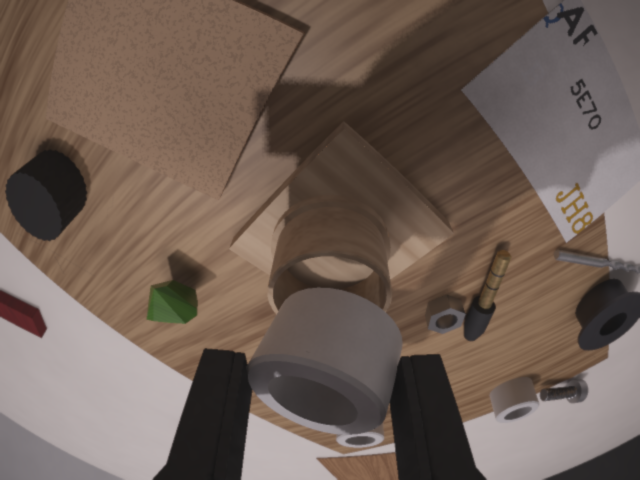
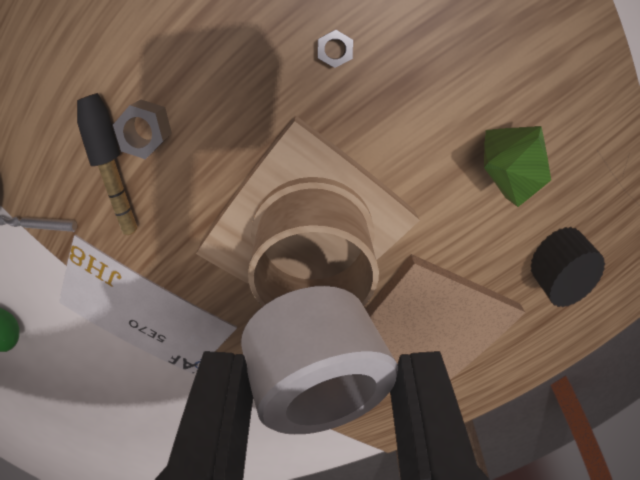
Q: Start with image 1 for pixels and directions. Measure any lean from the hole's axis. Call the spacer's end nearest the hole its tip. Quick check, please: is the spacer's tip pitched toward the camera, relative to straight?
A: No
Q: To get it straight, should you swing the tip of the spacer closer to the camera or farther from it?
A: closer
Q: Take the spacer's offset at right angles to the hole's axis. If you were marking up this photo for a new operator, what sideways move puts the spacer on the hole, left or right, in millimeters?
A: Left, 2.6 mm
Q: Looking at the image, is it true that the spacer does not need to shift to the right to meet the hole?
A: Yes
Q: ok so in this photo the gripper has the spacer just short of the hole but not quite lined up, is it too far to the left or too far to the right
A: too far to the right
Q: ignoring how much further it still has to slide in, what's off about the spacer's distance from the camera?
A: it's too close
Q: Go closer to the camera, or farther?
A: Farther.
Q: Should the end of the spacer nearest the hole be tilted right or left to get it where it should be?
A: left
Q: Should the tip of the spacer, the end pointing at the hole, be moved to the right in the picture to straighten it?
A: No
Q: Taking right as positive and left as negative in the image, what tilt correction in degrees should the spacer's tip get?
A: -16.7°
